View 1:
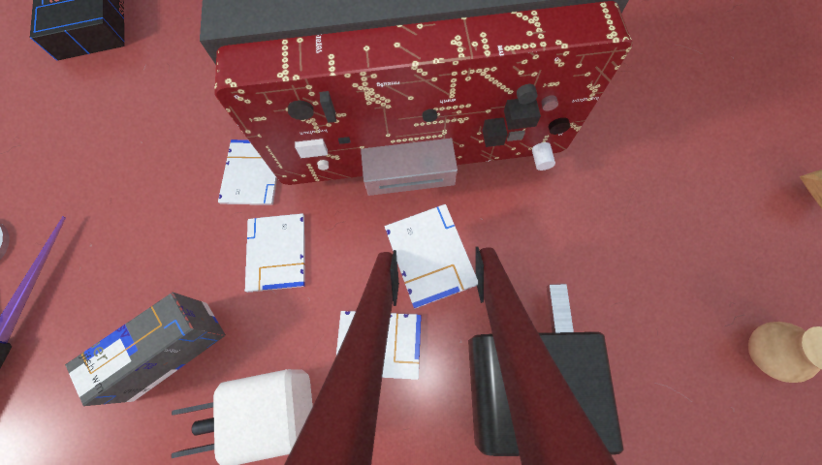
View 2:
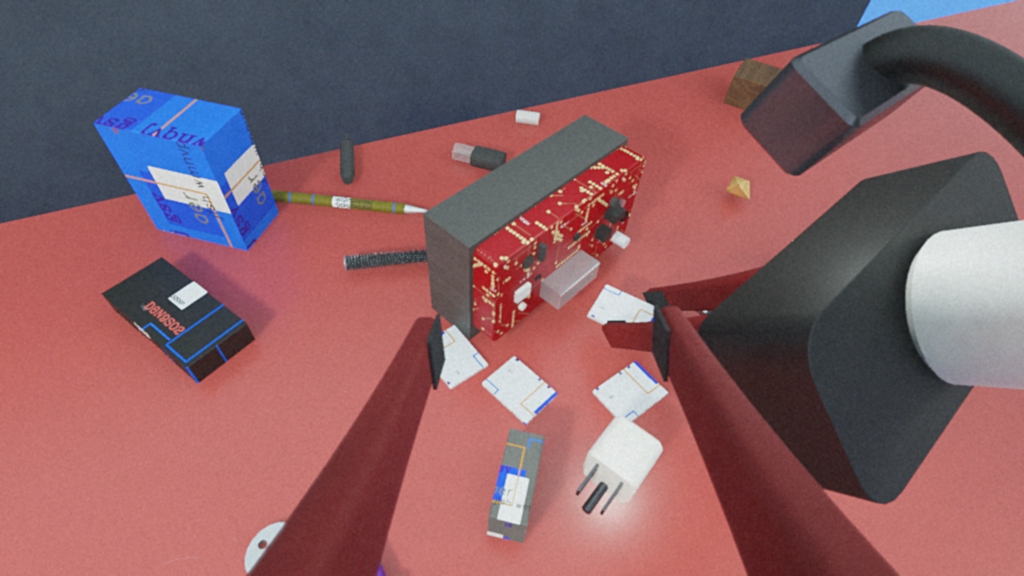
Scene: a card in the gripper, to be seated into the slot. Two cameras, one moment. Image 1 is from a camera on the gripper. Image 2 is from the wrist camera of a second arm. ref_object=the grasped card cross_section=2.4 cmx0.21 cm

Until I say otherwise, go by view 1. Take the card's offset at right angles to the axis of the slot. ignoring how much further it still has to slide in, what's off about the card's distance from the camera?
it's too far

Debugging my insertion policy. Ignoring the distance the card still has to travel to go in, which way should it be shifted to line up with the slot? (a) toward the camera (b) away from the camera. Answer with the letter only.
a

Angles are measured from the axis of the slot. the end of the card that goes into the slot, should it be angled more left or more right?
right

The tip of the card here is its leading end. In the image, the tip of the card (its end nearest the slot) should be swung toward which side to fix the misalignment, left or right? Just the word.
right

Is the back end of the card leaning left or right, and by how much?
Right, 13°
